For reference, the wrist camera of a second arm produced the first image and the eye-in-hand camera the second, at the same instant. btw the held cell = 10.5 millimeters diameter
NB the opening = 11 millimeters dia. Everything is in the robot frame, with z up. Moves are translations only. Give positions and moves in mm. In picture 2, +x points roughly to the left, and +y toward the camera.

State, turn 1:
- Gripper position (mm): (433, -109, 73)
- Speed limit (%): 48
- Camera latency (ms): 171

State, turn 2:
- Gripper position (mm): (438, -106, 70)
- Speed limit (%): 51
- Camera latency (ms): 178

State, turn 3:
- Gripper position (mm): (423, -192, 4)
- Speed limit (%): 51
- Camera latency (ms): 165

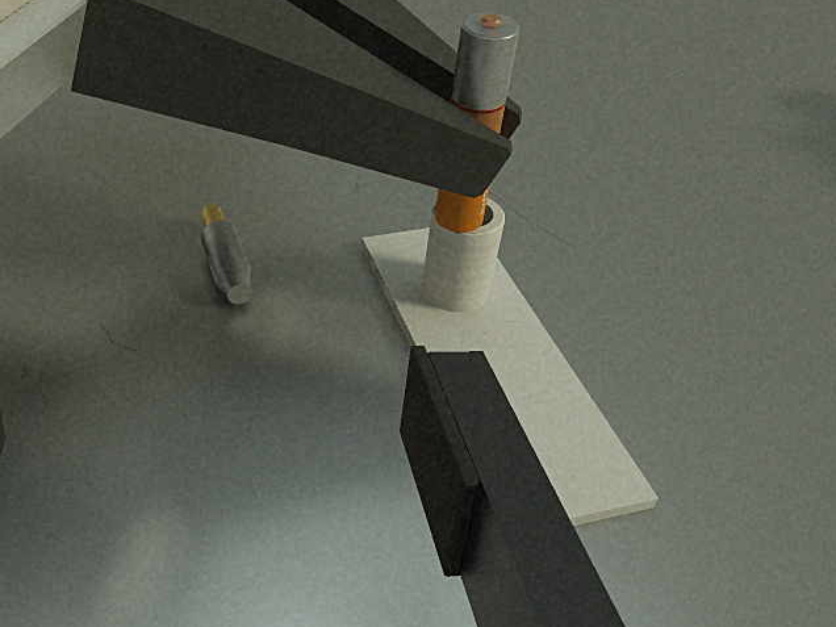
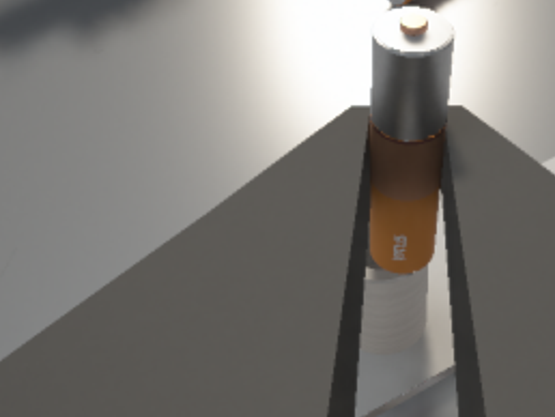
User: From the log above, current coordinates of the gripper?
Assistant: (423, -192, 4)
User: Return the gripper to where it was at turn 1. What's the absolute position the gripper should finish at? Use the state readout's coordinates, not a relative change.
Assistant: (433, -109, 73)
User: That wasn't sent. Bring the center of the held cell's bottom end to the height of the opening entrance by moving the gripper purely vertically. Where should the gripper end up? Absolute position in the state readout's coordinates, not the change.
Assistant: (423, -192, 4)
